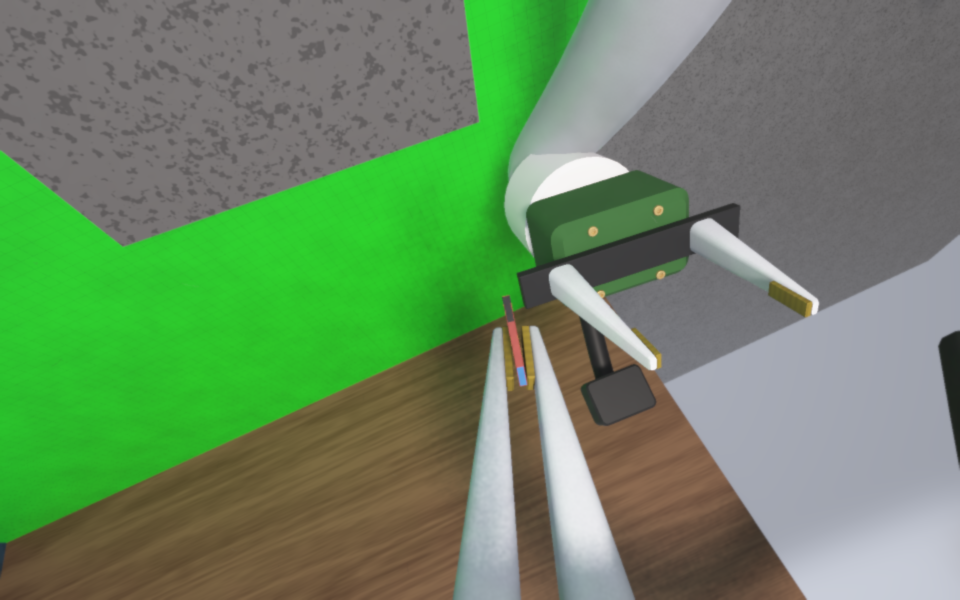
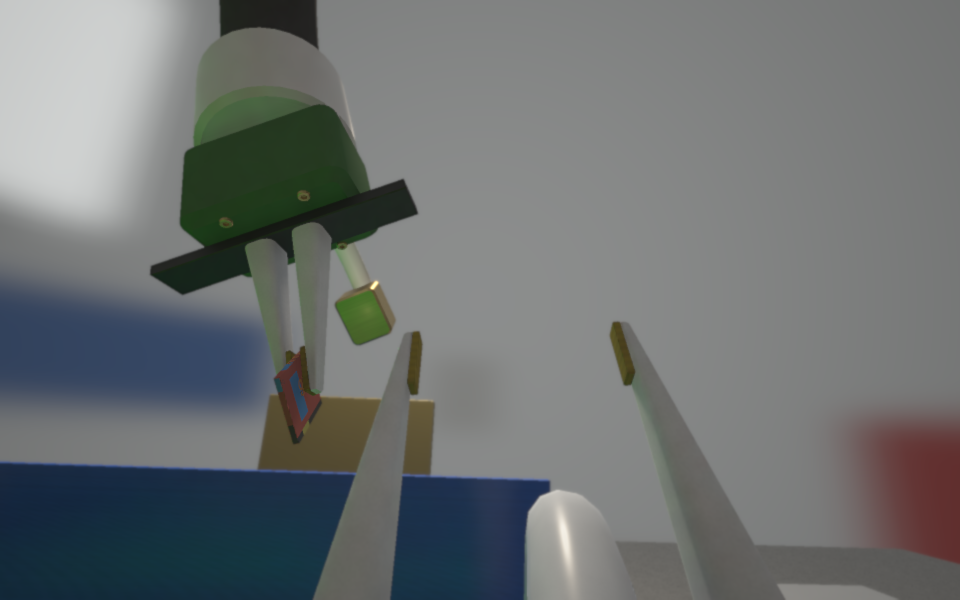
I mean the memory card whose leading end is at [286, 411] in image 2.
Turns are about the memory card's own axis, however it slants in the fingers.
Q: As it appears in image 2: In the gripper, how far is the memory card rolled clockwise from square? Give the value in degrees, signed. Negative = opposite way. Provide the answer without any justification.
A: 8.4
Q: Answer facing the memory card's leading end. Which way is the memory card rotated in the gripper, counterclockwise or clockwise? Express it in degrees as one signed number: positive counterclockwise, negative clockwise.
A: -8.4
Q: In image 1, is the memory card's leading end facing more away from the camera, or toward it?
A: away
